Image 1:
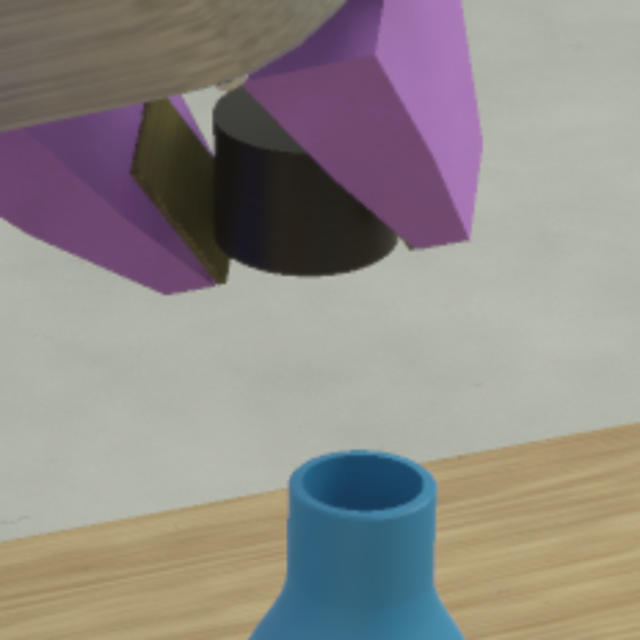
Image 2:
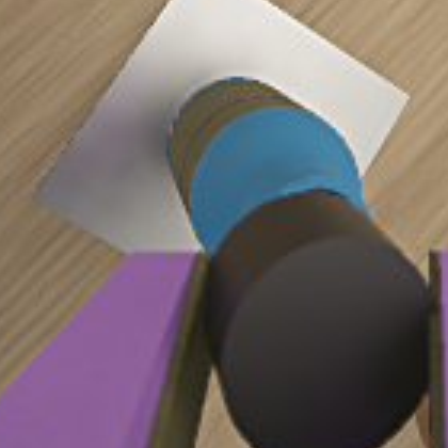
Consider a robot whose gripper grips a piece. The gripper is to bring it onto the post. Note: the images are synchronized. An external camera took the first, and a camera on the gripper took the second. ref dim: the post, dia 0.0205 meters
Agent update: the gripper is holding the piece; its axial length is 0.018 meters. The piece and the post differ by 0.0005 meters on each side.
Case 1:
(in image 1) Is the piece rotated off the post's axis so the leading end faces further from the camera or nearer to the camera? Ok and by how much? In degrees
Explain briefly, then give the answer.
If it were straight, the piece would be seen about 67° from end-on
It's seen about 64° from end-on
Its tail end leans 67 - 64 = 3° nearer to the camera, so its leading end points further from the camera
Answer: 3° further
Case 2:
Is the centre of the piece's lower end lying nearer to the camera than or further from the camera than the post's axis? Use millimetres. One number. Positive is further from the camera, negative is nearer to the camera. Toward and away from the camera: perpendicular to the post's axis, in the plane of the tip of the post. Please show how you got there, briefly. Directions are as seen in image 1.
Image 1: leading end at (306,235), post at (362,482)
Image 2: leading end at (298,289), post at (315,239)
Let g be the gap along the axis, d the offset away from image 1's camera, and s the offset to the right in image 1
s ≈ -8.4 mm
In image 1 it looks 33.0 mm out along the axis: 0.89 g + 0.46 d = 33.0
In image 2 it looks 3.0 mm out along the axis: 0.36 g - 0.88 d + 0.33 s = 3.0
Solving: g = 33.4 mm, d = 7.1 mm
Answer: 7.1
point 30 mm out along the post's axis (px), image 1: (368,282)
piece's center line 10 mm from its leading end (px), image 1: (307,168)
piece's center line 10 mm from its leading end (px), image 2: (317,321)
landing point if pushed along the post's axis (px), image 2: (253,221)
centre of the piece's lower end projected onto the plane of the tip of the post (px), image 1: (302,457)
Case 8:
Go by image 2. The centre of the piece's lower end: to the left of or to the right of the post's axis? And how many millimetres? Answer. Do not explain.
10.3 mm left
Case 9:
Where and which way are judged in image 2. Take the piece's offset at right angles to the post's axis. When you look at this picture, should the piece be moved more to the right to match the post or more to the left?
right
